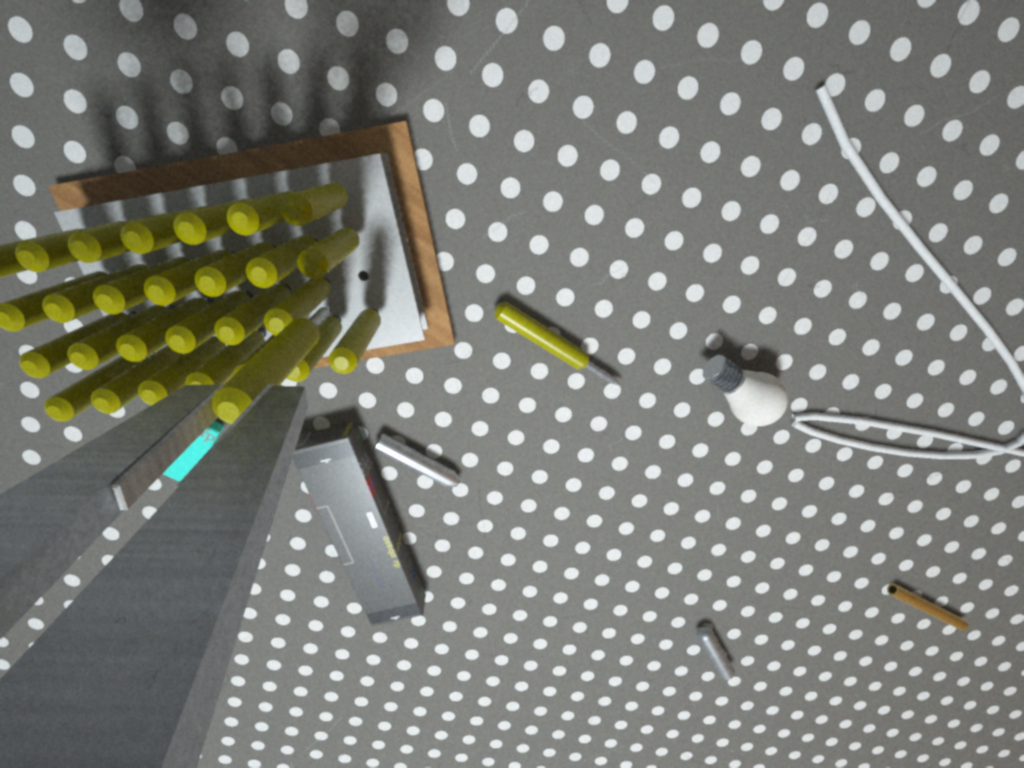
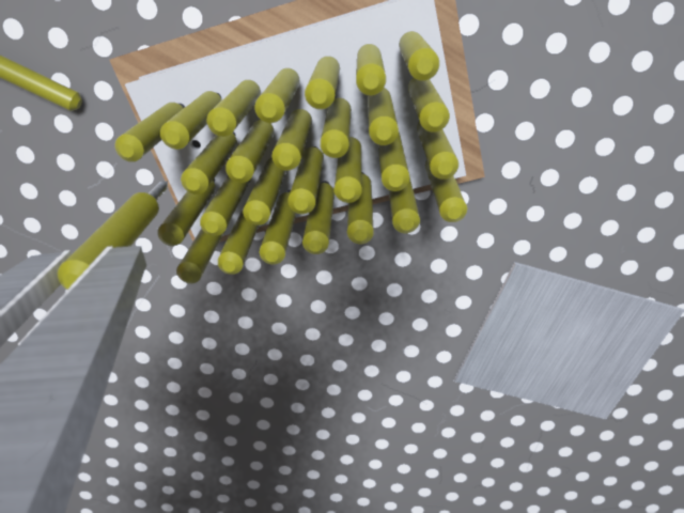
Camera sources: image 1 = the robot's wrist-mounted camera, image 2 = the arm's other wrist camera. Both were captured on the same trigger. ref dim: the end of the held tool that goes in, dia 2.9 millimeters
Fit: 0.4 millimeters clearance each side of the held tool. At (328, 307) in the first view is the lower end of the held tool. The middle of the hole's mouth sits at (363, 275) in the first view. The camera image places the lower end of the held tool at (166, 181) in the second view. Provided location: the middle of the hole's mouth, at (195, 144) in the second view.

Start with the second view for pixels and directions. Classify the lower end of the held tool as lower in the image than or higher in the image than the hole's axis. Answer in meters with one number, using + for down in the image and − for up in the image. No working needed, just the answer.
-0.0006

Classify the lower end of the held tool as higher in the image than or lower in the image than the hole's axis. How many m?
0.0006 m higher

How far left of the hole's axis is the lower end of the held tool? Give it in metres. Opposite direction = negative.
-0.0022

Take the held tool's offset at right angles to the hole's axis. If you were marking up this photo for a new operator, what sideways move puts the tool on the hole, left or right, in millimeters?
Left, 2.2 mm

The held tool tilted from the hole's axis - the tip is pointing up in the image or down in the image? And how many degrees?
2 degrees down

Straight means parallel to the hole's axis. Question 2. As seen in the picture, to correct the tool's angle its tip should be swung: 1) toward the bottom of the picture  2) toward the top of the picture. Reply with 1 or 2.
2
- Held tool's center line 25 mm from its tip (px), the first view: (298, 338)
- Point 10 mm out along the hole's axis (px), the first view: (357, 282)
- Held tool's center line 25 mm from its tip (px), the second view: (138, 211)
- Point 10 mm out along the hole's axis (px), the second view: (188, 153)
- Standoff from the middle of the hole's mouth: 0.0396 m
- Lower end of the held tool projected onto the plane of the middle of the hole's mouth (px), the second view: (201, 143)
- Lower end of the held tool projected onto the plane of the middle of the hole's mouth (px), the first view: (357, 276)

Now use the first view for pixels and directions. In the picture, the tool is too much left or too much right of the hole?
Too much left

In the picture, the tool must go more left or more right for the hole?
More right
